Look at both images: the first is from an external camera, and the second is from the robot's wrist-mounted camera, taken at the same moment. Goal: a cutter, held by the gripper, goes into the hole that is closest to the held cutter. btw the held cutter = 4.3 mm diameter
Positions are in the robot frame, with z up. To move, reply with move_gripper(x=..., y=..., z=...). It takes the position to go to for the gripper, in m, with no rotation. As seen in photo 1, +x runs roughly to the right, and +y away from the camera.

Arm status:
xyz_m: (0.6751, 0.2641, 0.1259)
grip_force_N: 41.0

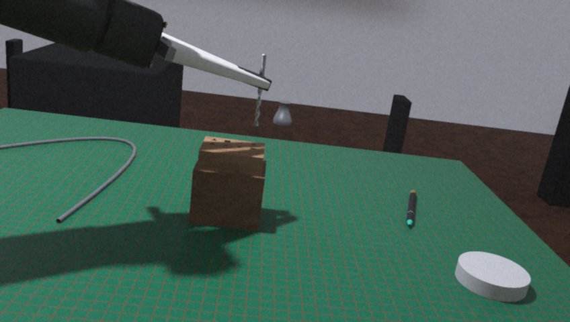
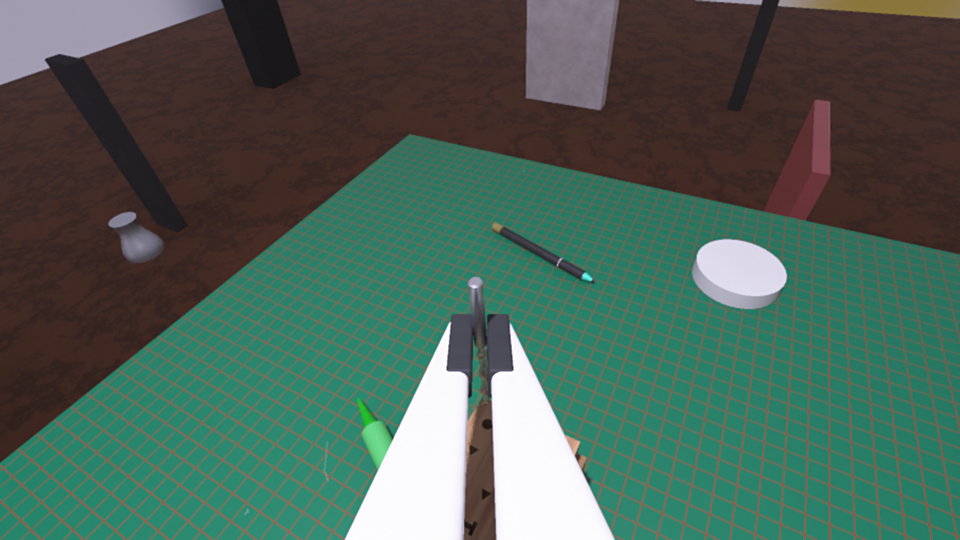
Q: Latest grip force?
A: 41.0 N
